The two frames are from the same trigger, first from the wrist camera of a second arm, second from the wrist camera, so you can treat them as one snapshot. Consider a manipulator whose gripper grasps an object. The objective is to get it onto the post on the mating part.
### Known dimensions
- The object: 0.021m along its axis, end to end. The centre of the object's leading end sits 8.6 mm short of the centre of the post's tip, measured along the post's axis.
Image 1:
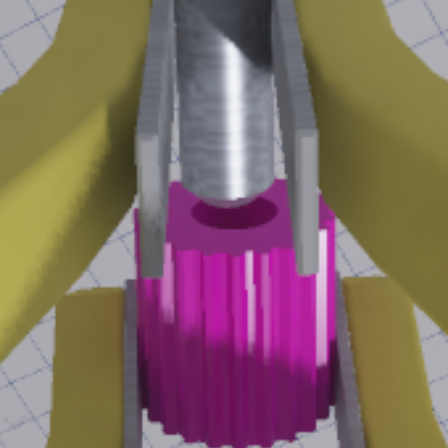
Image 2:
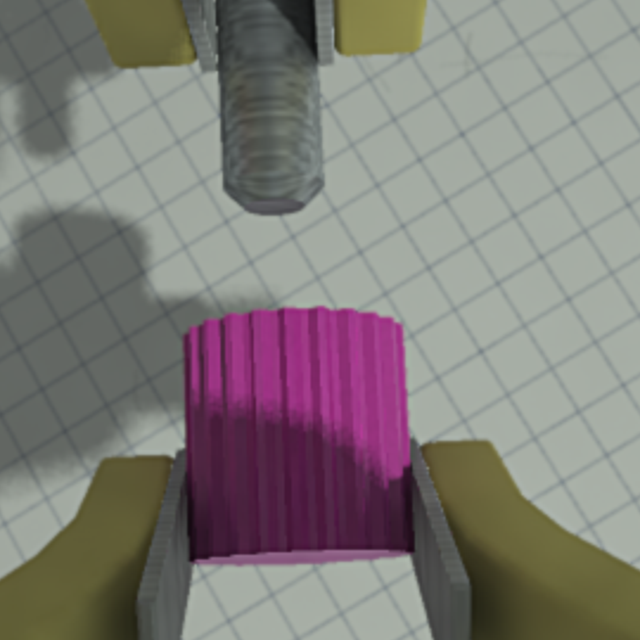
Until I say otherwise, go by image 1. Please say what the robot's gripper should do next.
Swing the object's back end 2.6° farther from the camera, pivoting on its leading end. Move the object 0.6 mm left and 13.6 mm closer to the camera. Then guide it straight on.
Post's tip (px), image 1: (227, 194)
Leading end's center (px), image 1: (234, 211)
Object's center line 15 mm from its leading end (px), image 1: (236, 341)
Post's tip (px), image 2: (274, 207)
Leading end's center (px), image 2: (293, 334)
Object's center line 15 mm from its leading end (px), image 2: (299, 490)
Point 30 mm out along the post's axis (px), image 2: (290, 557)
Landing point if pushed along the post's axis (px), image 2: (289, 246)
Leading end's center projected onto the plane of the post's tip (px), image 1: (232, 135)
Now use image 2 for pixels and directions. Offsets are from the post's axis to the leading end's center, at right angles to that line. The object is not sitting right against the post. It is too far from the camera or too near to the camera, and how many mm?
Too far from the camera, by 13.6 mm.
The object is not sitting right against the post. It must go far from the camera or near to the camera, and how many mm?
Near to the camera, by 13.6 mm.
